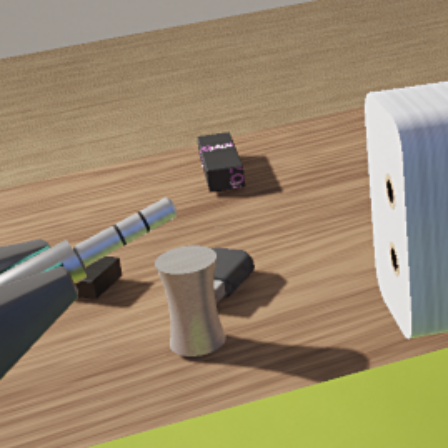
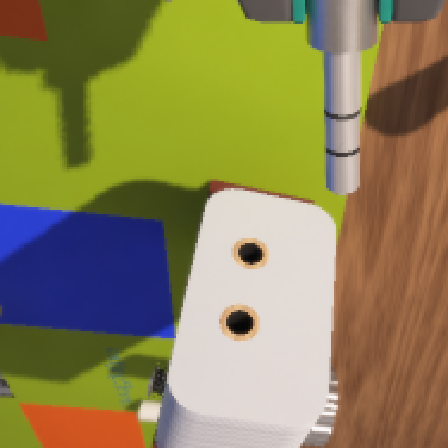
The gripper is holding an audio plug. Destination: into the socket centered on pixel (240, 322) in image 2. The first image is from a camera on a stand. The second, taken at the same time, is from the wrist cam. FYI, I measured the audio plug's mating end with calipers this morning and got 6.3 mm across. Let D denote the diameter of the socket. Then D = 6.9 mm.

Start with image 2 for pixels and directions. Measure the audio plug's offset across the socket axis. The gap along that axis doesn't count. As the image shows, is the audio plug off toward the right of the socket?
Yes
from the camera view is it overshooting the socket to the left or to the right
to the right
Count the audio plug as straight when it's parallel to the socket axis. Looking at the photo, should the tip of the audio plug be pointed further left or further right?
It should be pointed further left.
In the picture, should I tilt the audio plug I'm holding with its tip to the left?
Yes
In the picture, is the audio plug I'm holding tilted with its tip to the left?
No
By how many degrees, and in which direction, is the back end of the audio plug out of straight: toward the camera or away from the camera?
10°, away from the camera
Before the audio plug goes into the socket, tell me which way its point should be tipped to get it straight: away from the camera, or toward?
Away
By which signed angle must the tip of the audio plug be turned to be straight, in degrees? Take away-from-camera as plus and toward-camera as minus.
+10°
